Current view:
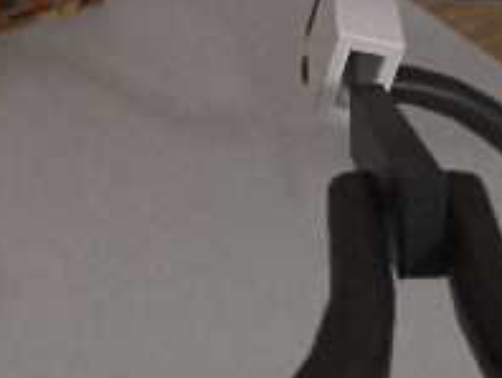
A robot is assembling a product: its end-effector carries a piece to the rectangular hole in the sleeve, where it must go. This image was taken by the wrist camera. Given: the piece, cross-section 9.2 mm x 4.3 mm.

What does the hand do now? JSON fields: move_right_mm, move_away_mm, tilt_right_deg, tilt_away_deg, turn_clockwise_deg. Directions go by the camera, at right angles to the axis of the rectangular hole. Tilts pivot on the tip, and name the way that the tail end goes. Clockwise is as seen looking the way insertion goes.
{"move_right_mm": -0.6, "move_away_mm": -1.9, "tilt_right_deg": -5, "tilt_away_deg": 22, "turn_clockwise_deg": 14}

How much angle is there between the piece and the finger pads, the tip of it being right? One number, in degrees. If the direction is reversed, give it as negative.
-4
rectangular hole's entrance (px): [356, 83]
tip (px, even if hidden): [365, 118]
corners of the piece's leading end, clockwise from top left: [352, 87], [378, 86], [378, 149], [353, 149]
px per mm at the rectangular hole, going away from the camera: 6.3
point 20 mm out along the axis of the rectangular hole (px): [368, 182]
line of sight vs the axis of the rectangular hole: 34°
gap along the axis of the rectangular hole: 5.2 mm
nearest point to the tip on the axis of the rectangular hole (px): [359, 106]
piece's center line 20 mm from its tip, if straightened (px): [379, 226]
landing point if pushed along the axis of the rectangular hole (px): [362, 95]
